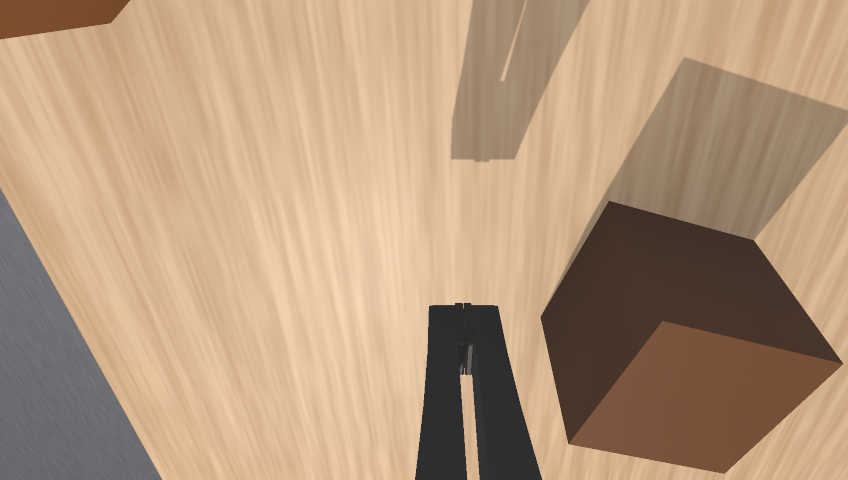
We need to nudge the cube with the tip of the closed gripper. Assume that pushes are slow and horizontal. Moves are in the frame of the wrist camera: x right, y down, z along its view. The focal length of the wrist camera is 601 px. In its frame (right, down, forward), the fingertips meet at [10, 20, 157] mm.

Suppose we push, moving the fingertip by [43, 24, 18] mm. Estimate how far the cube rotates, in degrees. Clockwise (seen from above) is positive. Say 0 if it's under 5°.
-25

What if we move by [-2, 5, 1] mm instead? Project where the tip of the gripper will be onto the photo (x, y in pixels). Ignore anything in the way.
[453, 336]

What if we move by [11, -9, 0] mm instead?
[505, 284]
